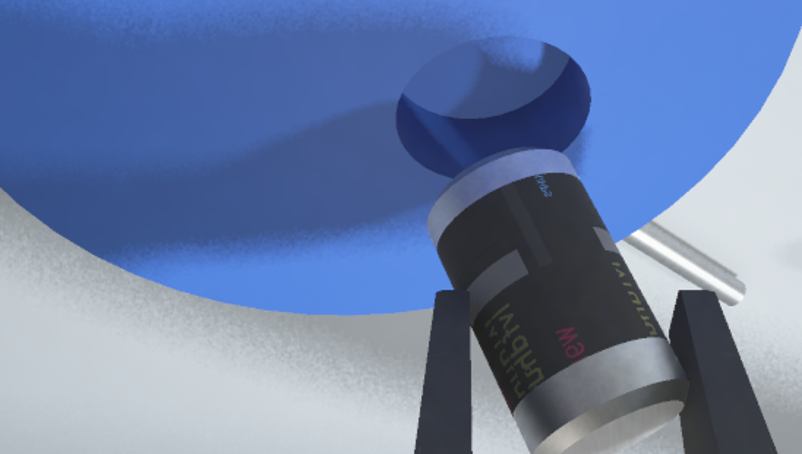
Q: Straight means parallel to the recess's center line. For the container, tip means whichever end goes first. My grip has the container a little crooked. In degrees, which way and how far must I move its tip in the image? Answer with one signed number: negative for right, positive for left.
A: -14.1°
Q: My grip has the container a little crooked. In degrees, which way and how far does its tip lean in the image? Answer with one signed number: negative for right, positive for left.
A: 14.1°
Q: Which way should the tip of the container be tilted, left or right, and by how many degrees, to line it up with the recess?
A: Right, 14.1 degrees
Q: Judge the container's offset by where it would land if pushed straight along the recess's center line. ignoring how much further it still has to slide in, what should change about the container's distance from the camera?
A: make it closer
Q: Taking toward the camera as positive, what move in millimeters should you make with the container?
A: 4.9 mm
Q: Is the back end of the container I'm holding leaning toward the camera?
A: No.
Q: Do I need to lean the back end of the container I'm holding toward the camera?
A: Yes.
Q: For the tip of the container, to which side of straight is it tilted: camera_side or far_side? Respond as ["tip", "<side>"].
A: ["tip", "camera_side"]
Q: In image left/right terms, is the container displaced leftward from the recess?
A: Yes
